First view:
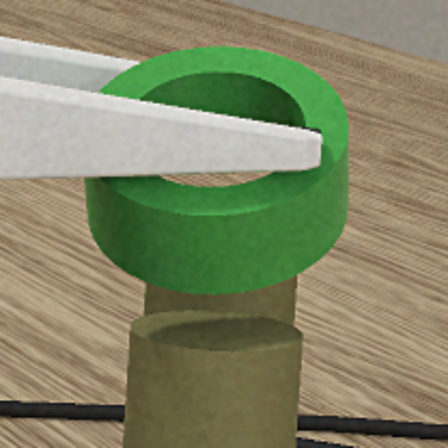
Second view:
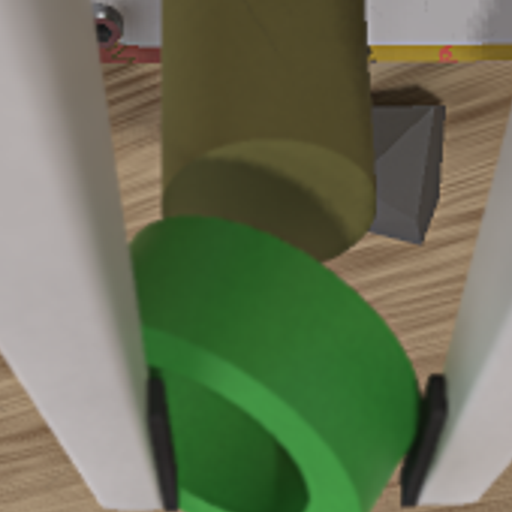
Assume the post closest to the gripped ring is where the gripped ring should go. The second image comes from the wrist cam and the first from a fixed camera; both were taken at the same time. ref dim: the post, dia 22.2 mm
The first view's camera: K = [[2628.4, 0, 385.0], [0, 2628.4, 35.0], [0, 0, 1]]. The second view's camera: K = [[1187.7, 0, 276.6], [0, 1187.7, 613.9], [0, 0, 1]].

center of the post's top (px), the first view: x=216, y=330
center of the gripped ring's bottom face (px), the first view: x=218, y=207
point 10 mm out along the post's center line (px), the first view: x=221, y=253
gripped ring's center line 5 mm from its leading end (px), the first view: x=217, y=177
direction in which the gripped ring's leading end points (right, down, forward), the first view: [-0.01, 0.80, 0.60]
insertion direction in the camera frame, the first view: [-0.07, 0.99, 0.12]
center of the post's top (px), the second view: x=269, y=212
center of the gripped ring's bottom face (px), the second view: x=270, y=347
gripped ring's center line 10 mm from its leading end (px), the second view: x=220, y=424
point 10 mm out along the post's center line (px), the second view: x=271, y=297
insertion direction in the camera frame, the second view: [-0.03, -0.96, 0.29]
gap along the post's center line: 16.0 mm
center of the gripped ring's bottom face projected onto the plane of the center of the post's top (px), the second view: x=266, y=207
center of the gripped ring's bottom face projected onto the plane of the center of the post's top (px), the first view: x=210, y=330

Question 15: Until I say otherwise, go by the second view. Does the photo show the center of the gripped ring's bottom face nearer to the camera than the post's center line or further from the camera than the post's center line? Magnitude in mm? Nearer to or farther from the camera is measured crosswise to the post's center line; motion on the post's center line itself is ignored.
0.8 mm nearer

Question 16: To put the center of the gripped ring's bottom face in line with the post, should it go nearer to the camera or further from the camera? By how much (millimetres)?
0.8 mm further

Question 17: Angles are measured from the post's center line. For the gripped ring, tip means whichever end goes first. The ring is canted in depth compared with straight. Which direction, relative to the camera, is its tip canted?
Away from the camera

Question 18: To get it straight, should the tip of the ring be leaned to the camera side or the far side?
Lean it 6.2° to the camera side.

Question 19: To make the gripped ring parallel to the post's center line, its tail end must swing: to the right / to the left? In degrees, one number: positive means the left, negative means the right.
-30.2

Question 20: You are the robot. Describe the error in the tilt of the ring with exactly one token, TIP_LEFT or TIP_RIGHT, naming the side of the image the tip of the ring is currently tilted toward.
TIP_RIGHT
